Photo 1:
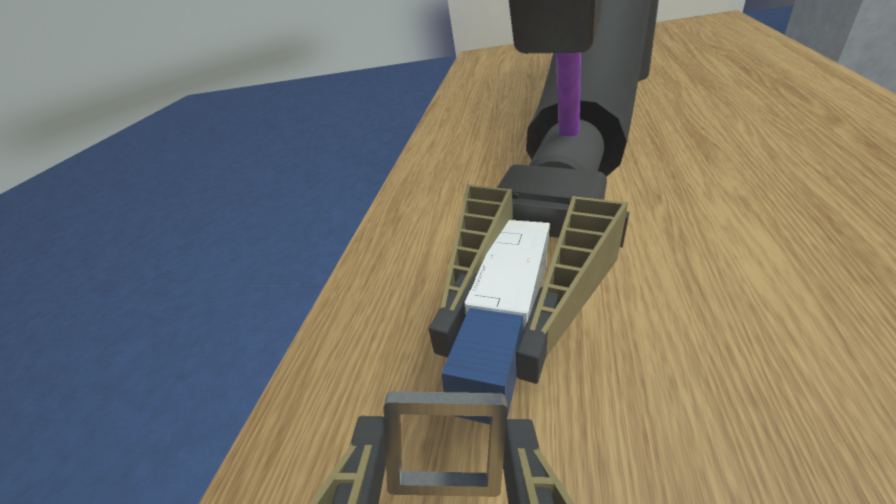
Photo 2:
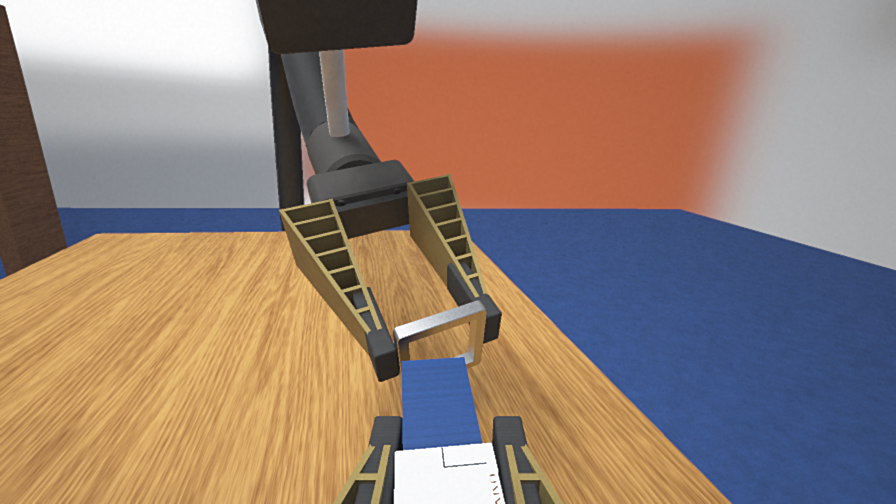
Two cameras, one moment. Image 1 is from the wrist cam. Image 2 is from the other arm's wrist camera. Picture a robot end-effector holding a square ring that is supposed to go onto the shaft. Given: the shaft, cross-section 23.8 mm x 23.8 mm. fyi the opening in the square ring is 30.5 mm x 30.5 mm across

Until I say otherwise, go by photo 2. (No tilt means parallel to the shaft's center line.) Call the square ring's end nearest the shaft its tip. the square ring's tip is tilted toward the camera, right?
no

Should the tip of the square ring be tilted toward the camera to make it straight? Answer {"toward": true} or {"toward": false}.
{"toward": true}

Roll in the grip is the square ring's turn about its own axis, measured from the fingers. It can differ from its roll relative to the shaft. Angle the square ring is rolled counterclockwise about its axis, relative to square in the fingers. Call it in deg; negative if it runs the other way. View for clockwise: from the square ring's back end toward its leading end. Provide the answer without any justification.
0

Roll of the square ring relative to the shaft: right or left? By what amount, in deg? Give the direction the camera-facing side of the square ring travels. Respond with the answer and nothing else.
left, 4°

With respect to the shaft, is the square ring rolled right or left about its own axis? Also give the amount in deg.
left, 4°

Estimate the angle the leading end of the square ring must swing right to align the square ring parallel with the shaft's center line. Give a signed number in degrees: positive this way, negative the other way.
-17

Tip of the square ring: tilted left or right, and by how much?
Right by 17°

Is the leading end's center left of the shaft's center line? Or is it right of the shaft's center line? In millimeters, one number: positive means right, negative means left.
5.8

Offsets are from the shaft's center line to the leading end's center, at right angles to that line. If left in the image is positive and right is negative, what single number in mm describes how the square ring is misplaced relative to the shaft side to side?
-5.8 mm
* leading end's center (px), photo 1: (444, 438)
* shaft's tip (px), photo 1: (473, 401)
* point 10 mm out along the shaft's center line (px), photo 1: (466, 424)
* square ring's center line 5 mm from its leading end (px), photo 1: (444, 450)
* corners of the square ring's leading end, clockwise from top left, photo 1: (386, 390), (505, 392), (498, 482), (389, 480)
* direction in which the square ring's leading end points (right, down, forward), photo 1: [0.01, -0.34, 0.94]
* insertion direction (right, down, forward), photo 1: [0.31, -0.51, 0.80]
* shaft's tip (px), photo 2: (433, 382)
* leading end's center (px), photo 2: (443, 353)
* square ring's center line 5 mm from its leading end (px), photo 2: (439, 344)
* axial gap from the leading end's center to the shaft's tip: 17.0 mm
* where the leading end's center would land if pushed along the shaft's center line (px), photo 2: (448, 382)
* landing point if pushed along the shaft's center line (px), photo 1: (459, 399)

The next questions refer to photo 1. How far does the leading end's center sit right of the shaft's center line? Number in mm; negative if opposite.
-5.5
